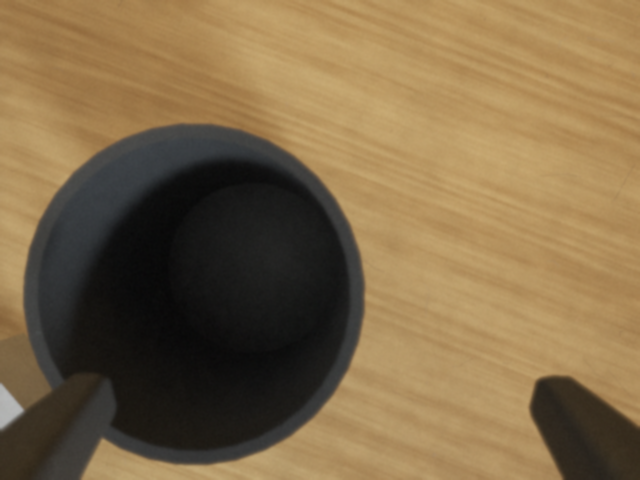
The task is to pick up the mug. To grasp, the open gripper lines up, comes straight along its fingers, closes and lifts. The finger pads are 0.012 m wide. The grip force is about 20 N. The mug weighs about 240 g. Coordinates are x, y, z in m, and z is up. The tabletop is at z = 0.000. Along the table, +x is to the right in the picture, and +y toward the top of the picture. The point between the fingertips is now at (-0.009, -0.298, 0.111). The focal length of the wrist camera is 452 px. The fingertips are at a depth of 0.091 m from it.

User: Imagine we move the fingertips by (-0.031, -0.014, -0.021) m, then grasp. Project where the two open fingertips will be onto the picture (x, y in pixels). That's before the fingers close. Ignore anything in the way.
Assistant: (27, 418) and (364, 419)

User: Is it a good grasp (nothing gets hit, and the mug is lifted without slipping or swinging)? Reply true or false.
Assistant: false

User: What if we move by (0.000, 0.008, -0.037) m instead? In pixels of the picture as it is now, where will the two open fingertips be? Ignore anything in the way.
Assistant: (173, 318) and (471, 319)

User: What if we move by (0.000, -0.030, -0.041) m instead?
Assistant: (178, 444) and (465, 446)

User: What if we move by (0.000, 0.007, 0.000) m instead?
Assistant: (112, 359) and (532, 361)
